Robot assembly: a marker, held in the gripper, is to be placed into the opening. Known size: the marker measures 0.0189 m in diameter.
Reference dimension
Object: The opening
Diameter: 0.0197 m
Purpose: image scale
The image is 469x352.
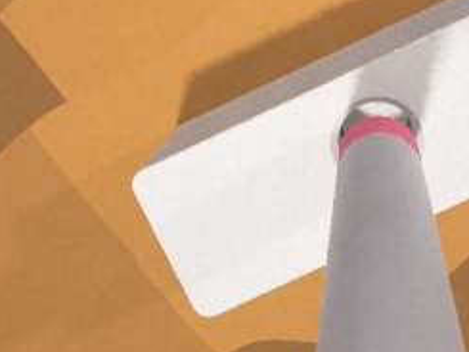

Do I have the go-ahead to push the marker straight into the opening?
Yes. It's lined up and straight, so slide it straight in.
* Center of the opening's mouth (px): (377, 142)
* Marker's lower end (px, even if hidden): (378, 153)
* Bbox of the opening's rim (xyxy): [338, 104, 416, 181]
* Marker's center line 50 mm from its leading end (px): (385, 277)
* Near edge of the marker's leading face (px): (374, 119)
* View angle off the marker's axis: 22°
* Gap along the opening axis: 7.2 mm
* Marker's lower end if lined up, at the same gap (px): (378, 153)
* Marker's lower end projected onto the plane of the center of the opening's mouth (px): (377, 142)
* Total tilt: 2°
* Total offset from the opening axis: 0.1 mm
